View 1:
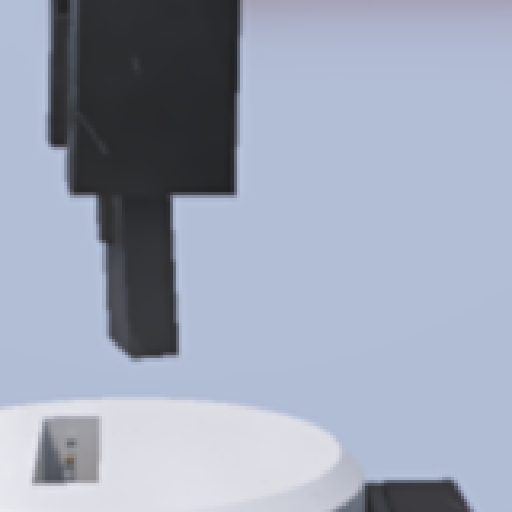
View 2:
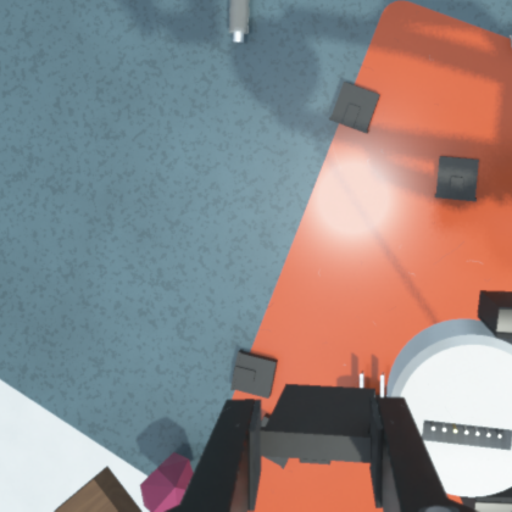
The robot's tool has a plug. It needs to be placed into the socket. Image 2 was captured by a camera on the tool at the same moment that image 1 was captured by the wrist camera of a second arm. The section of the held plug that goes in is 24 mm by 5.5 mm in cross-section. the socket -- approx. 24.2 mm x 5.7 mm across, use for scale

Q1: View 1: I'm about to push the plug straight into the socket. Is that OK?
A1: Not yet. Tilt the plug's back end 2 degrees right and 5 degrees towards the camera, pivoting on its leading end. Turn it 6 degrees clockwise, as seen from its back end. Move the plug 7 mm left and 38 mm towards the camera. Then guide it straight in.

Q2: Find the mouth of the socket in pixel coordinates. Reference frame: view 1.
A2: (69, 447)

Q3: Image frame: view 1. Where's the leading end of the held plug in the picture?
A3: (141, 347)

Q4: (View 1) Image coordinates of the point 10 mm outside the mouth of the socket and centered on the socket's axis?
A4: (69, 334)

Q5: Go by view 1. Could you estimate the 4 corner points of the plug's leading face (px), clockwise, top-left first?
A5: (107, 339), (153, 336), (180, 356), (128, 360)

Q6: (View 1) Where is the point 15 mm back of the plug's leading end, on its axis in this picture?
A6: (135, 211)

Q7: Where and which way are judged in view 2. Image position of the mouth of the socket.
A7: (467, 435)

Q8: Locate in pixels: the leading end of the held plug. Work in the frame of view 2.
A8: (330, 395)

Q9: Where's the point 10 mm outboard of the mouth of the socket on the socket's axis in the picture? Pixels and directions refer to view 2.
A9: (473, 454)

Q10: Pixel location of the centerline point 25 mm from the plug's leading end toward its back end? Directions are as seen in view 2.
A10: (314, 445)

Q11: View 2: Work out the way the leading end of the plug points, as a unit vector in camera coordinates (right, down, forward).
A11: [0.11, -0.08, 0.99]

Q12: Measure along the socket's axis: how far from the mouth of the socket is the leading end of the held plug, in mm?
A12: 2 mm

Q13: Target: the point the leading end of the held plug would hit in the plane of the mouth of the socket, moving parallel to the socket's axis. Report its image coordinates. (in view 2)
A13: (330, 393)

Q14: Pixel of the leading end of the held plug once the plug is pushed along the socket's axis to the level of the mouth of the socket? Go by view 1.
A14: (141, 361)
